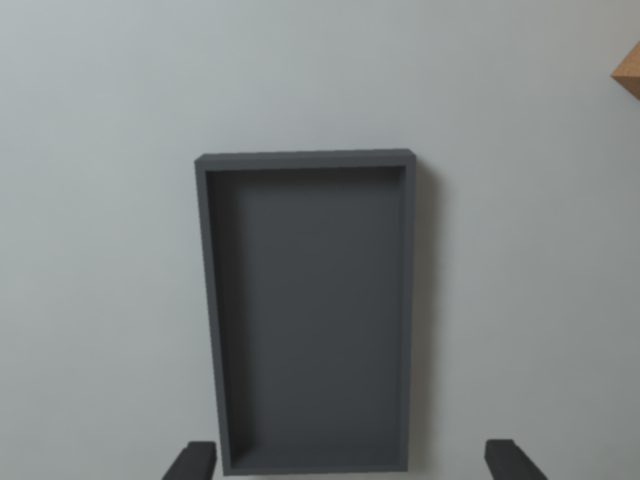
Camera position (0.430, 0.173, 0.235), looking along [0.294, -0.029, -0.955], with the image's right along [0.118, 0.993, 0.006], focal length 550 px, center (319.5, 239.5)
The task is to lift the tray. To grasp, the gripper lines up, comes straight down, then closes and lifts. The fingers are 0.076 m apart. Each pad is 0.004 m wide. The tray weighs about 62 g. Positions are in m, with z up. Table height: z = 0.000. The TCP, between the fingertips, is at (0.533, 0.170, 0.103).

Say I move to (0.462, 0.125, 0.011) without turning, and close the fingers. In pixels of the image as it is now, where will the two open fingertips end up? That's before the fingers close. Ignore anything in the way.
(117, 166) and (303, 165)

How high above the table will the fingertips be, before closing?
0.011 m

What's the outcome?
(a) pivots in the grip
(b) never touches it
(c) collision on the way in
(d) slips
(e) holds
c

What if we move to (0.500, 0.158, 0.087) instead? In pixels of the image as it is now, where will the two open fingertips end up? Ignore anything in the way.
(165, 324) and (422, 323)

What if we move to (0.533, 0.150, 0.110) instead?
(140, 474) and (417, 472)

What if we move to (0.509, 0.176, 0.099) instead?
(225, 366) and (498, 364)

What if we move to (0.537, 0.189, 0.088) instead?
(288, 421) and (531, 420)

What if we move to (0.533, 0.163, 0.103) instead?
(193, 452) and (460, 450)

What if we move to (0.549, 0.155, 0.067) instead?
(200, 424) and (413, 423)

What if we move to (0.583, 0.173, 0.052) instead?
(266, 469) and (456, 468)
